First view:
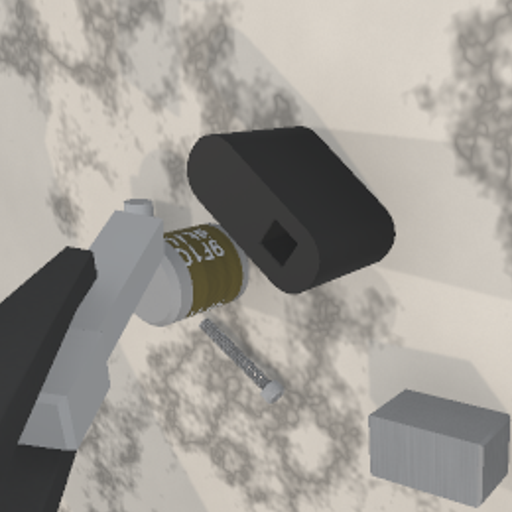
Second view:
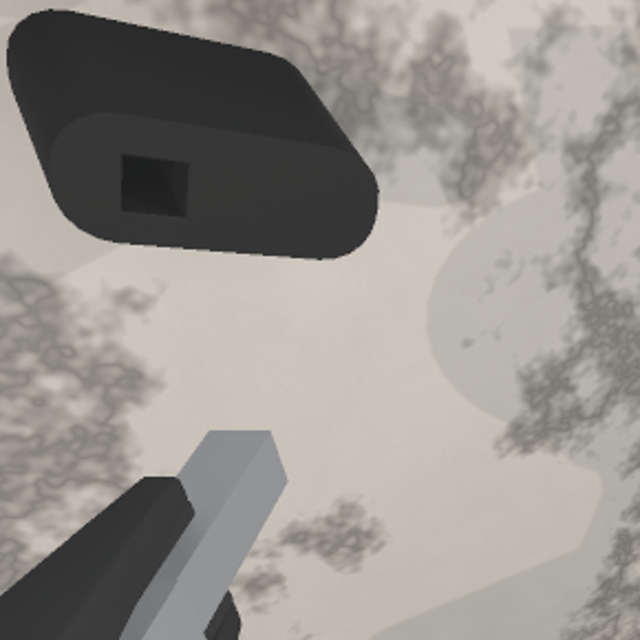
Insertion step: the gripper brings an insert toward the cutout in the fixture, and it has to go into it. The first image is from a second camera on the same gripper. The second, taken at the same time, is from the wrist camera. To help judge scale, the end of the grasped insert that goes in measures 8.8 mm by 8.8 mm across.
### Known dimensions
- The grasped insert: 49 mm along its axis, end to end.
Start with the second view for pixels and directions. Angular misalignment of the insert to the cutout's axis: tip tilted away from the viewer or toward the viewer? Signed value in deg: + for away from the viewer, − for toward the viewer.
+15
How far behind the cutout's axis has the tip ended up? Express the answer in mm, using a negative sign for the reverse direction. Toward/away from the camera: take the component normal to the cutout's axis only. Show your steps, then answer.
The second view: tip at [249, 455], cutout at [155, 188]
The first view: tip at [140, 232], cutout at [278, 243]
Let g be the gap along the axis, d the offset away from the second view's camera, and s the offset to the right in the second view
s ≈ -4.2 mm
In the second view it looks 35.8 mm out along the axis: 0.48 g + 0.88 d + 0.02 s = 35.8
In the first view it looks 24.3 mm out along the axis: 0.69 g - 0.42 d + 0.59 s = 24.3
Solving: g = 47.8 mm, d = 14.7 mm
=> +14.7
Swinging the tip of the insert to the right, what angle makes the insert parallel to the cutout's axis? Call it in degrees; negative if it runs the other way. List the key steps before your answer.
Tip at [249, 455]
30 mm back along its center line: [162, 592]
If it were straight, that would be at [317, 602]
The difference has a component of 133.6 px to the left
At about 8.65 px/mm, that's 133.6 / 8.65 = 15.4 mm
Its back end leans asin(15.4 / 30) = 31° that way, so its tip points to the right
=> -31
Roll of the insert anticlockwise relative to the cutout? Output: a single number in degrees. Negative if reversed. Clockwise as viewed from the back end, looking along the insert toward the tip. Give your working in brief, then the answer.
Across its tip, its midline runs from [219, 455] to [280, 455]
Matched to the cutout, that would run from [218, 446] to [281, 465]
So it's rolled about 22° anticlockwise
=> +22
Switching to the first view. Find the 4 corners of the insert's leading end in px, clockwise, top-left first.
[115, 209], [163, 218], [165, 254], [119, 246]
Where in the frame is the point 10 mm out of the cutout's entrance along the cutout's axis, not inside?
[251, 251]
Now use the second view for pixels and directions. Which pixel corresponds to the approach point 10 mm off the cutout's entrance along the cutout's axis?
[171, 221]
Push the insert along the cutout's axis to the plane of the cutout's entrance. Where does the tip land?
[166, 275]
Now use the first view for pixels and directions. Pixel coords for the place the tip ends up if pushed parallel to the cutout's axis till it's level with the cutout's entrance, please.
[299, 197]
